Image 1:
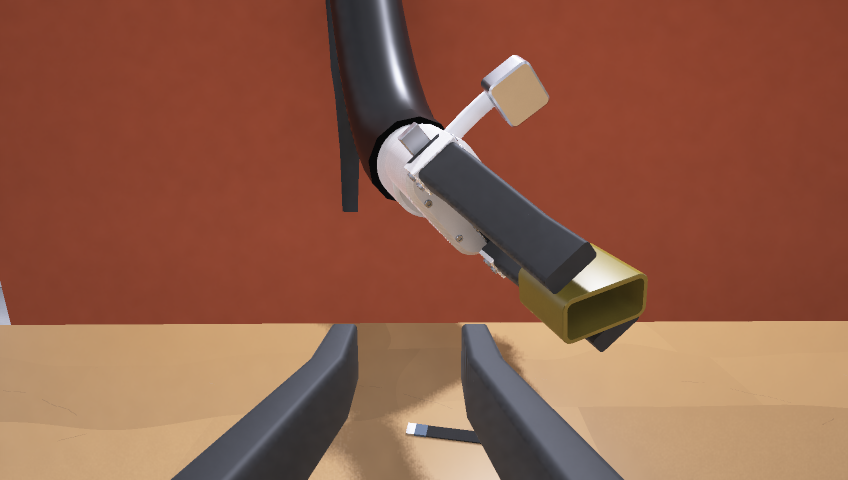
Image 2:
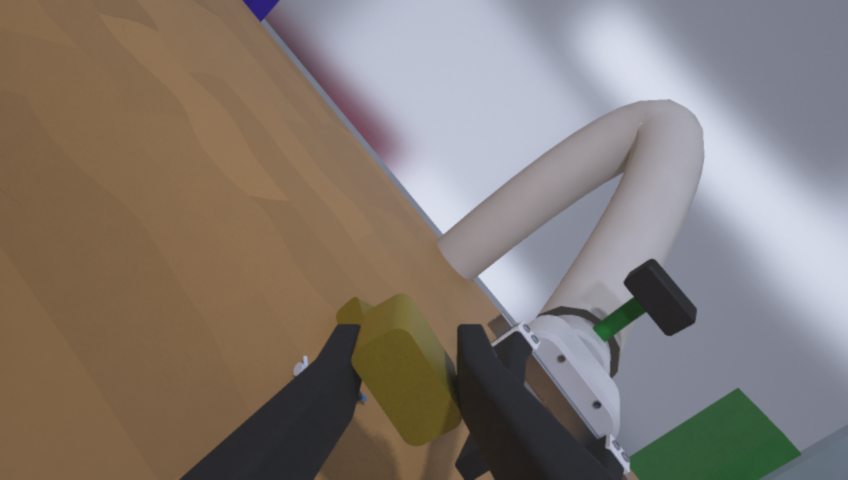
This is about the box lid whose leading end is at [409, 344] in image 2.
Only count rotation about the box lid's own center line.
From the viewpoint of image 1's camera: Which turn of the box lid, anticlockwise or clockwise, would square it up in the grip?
anticlockwise
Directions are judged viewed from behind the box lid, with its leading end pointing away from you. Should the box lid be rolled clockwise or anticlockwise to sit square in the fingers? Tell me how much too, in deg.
30.5° clockwise
